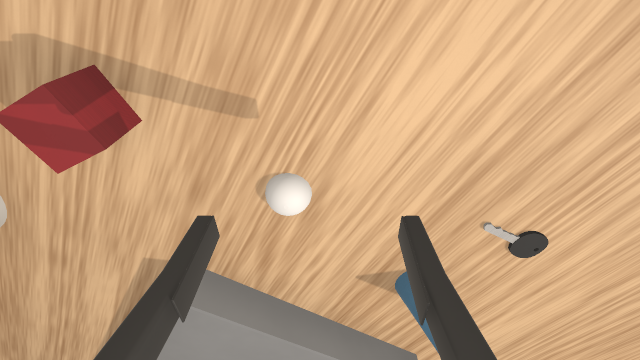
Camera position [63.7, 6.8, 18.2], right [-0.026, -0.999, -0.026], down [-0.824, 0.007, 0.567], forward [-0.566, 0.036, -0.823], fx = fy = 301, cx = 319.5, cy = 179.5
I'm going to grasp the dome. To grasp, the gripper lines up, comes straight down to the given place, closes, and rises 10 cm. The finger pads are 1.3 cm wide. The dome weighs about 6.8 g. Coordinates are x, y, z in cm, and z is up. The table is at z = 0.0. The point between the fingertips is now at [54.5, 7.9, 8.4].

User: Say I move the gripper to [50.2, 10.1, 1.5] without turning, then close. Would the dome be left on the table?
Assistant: Yes.
